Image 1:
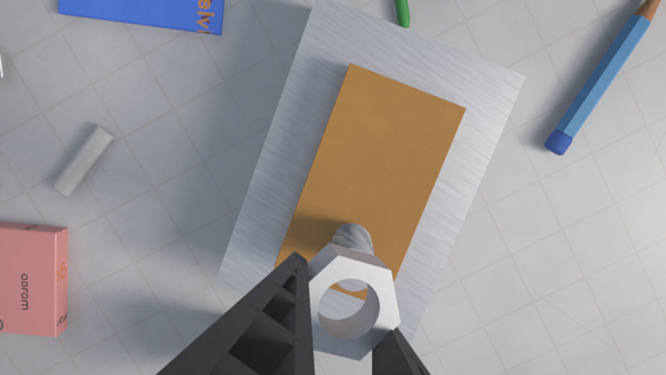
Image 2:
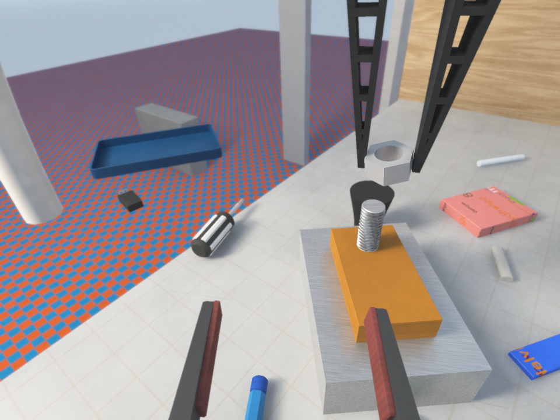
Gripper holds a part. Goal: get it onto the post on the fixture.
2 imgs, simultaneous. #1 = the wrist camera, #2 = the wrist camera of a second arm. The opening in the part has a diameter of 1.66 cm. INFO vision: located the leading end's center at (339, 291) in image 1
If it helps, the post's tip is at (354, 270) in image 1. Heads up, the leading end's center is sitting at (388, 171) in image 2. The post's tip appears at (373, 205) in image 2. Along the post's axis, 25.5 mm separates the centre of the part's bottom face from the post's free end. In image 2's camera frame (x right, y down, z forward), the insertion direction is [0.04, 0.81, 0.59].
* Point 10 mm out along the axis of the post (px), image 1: (355, 280)
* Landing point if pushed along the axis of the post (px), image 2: (382, 205)
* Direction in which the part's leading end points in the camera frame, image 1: [-0.18, -0.14, 0.97]
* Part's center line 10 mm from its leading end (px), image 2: (388, 158)
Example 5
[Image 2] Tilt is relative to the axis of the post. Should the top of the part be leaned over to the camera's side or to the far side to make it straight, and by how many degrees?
To the far side, 8 degrees.
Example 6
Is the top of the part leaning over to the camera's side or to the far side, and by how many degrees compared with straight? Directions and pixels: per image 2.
To the camera's side, 8 degrees.
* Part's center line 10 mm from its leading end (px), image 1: (346, 304)
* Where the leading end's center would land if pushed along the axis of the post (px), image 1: (338, 263)
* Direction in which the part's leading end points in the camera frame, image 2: [0.19, 0.73, 0.66]
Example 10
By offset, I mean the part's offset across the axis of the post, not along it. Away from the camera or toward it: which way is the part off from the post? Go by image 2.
away
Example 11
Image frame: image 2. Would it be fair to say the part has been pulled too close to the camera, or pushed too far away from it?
pushed
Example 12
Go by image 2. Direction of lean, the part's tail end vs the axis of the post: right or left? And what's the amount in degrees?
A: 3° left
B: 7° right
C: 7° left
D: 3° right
C
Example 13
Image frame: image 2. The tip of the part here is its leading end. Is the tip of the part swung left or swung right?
It's swung right.
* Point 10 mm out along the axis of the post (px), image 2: (375, 193)
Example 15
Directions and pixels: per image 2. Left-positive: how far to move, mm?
5.4 mm
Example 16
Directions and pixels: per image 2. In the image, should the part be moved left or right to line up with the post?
Left
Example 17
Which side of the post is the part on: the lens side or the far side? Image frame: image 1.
the lens side
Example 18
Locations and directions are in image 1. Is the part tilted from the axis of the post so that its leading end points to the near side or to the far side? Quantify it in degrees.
Far side, 1°
